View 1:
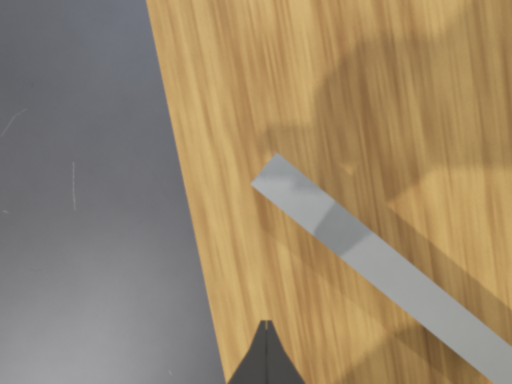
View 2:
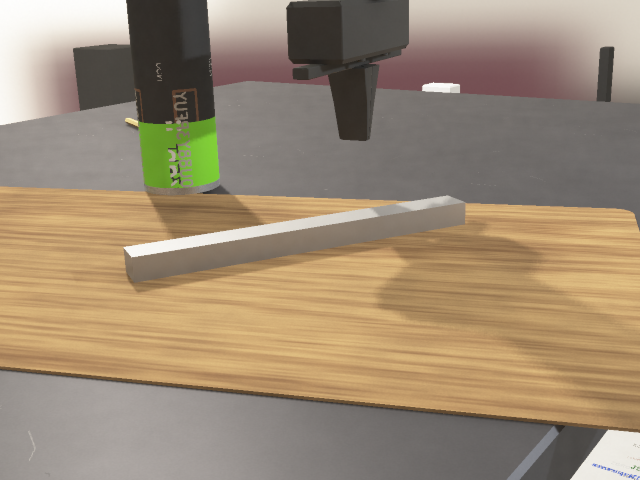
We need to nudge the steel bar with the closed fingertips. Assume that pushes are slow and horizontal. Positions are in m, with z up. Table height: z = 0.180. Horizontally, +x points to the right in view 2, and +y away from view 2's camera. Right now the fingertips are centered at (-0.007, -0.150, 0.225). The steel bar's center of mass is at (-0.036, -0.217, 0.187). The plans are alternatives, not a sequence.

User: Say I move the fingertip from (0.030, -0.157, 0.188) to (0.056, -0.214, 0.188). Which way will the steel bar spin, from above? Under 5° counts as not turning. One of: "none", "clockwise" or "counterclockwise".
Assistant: clockwise

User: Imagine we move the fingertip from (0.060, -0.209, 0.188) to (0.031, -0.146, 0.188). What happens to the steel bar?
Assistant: It slides, and turns counterclockwise by about 25° (seen from above).

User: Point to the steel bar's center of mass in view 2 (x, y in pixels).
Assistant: (306, 234)

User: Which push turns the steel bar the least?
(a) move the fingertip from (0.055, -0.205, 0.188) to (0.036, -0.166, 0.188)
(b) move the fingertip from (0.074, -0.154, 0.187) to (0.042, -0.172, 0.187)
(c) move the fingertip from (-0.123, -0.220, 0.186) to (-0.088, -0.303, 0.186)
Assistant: (b)

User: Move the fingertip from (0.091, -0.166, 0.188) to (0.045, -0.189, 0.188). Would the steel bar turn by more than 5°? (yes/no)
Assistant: no

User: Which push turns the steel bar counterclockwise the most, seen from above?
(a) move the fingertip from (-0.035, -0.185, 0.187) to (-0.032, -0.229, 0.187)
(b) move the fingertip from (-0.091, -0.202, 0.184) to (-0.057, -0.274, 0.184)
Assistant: (b)

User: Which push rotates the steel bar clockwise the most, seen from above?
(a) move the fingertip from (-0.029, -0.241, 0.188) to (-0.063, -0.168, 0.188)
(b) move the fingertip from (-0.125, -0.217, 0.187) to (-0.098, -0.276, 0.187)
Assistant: (a)
